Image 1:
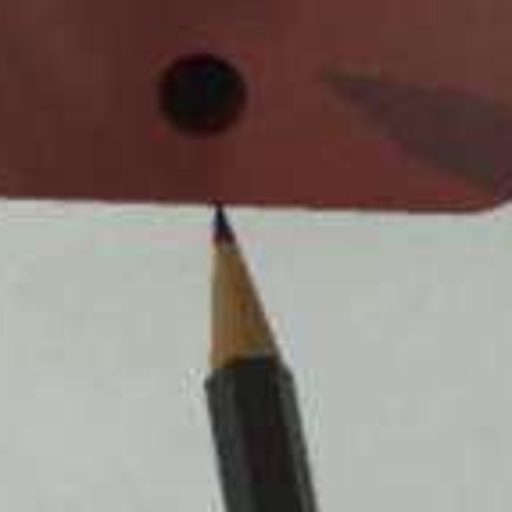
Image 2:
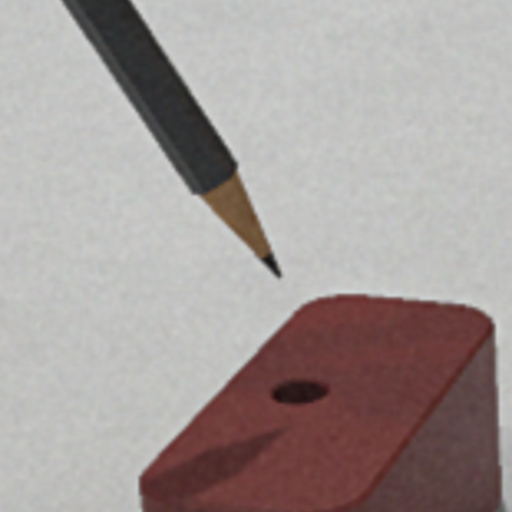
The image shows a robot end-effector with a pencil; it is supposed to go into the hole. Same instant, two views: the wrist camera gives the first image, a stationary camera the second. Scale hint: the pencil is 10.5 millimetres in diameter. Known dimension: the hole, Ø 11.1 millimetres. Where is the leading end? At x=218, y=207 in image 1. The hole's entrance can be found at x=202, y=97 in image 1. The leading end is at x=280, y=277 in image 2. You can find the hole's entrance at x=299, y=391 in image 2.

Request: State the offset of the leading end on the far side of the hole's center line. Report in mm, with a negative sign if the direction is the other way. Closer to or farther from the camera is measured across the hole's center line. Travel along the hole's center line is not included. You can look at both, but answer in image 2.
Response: -1.9
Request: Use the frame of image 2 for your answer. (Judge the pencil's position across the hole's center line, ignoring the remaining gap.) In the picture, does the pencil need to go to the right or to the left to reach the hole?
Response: It needs to go to the right.
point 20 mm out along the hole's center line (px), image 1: x=199, y=177
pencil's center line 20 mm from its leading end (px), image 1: x=244, y=354
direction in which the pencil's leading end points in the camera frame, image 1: [-0.16, -0.94, 0.30]
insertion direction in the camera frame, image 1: [-0.01, -0.73, 0.68]
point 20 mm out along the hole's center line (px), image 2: x=291, y=298
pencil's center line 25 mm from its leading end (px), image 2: x=209, y=170
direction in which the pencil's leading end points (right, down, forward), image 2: [0.46, 0.75, 0.47]
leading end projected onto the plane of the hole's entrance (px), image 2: x=291, y=396
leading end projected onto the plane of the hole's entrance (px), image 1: x=221, y=103
